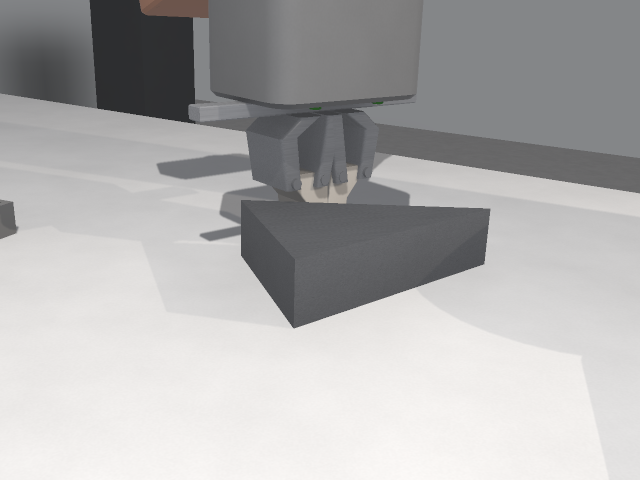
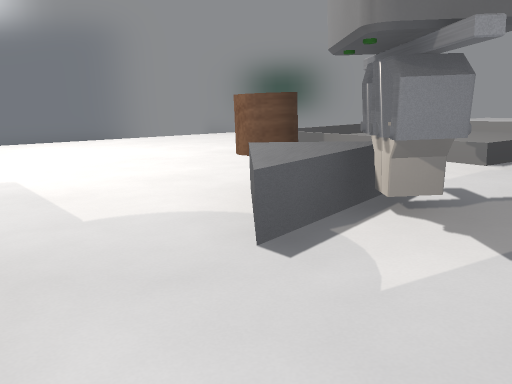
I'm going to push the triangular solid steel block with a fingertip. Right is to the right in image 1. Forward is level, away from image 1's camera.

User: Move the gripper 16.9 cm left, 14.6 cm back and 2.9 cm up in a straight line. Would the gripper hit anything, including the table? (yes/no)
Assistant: yes
